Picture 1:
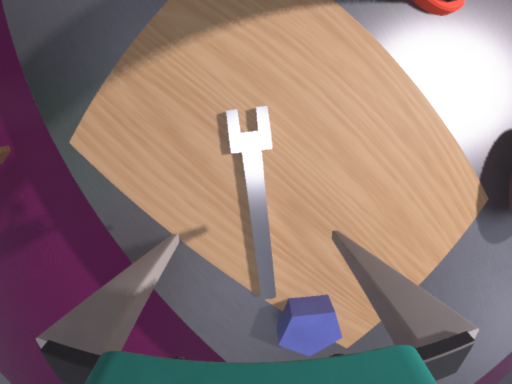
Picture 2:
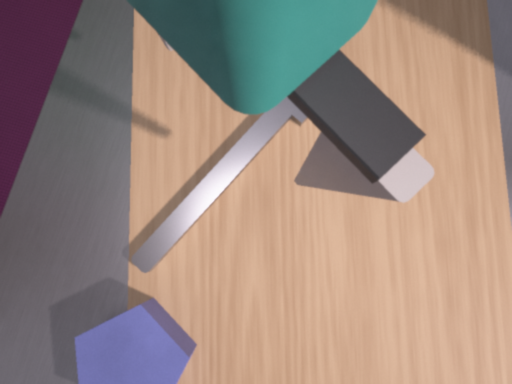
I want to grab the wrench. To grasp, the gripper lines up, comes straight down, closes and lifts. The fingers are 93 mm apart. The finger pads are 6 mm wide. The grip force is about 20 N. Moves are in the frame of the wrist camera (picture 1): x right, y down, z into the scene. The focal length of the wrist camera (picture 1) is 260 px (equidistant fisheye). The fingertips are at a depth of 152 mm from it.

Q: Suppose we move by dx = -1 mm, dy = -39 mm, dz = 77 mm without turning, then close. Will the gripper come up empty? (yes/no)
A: no

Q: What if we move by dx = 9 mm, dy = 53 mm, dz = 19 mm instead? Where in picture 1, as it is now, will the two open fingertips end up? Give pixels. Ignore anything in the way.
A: (202, 305) and (332, 301)

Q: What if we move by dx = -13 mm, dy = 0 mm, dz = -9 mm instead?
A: (153, 239) and (314, 238)
